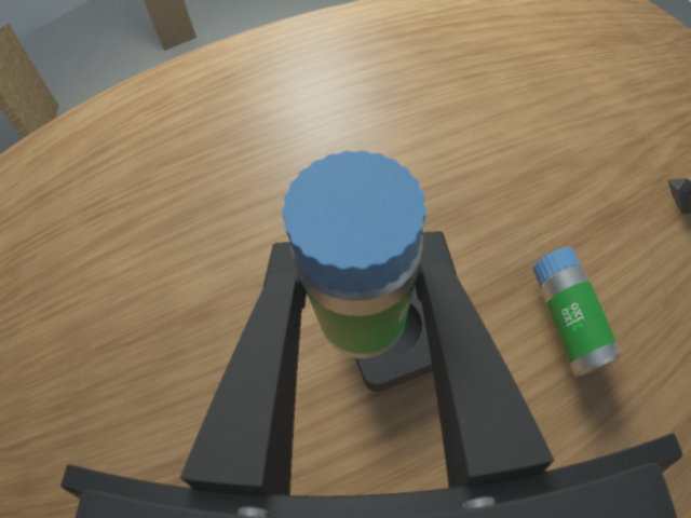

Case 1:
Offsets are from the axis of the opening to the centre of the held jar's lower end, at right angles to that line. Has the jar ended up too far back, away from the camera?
No

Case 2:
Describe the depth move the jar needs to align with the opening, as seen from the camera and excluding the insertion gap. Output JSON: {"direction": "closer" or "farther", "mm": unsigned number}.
{"direction": "farther", "mm": 19.5}

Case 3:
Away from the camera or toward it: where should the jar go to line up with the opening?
Away from it

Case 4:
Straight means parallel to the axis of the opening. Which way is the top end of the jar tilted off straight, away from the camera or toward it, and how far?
Toward the camera, 3 degrees

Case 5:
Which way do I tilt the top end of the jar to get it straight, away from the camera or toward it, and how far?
Away from the camera, 3 degrees

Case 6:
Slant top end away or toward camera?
away

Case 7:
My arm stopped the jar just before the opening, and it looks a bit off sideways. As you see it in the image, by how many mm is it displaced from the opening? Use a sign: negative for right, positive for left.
+11.5 mm

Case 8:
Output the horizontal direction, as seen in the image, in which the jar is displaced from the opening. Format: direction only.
left
